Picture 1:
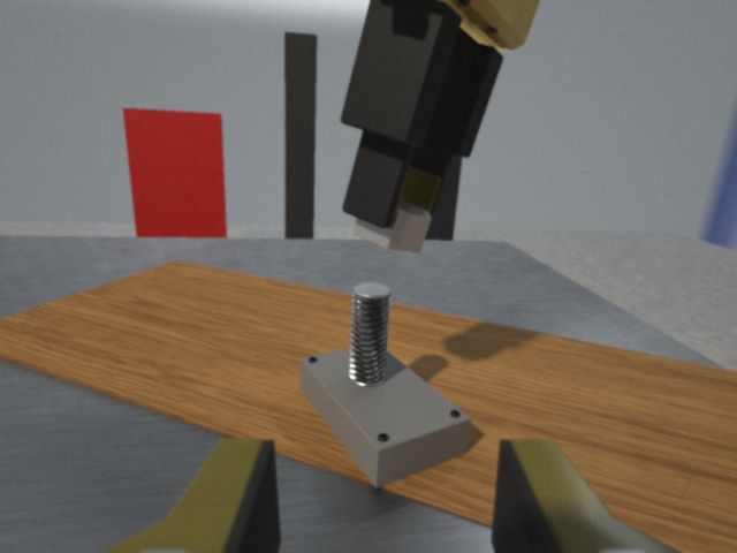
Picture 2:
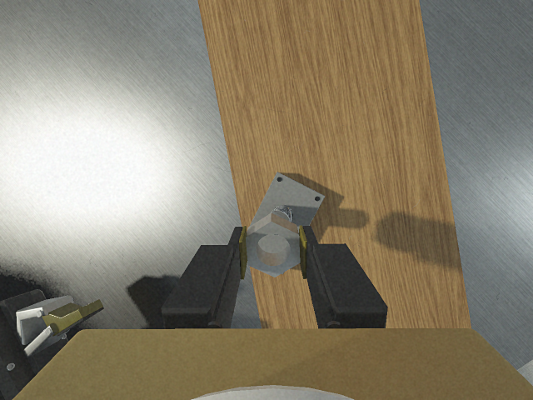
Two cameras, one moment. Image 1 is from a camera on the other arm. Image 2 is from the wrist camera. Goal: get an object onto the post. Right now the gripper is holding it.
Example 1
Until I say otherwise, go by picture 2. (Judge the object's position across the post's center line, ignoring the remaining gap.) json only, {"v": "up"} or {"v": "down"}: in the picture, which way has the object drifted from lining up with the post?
{"v": "down"}
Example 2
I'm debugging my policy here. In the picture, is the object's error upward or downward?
Downward
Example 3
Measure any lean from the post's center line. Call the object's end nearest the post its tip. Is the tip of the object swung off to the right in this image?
No.
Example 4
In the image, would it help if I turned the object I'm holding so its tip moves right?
Yes
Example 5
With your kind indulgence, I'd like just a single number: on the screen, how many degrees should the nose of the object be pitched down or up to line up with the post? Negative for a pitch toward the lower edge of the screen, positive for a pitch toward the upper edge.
-11°
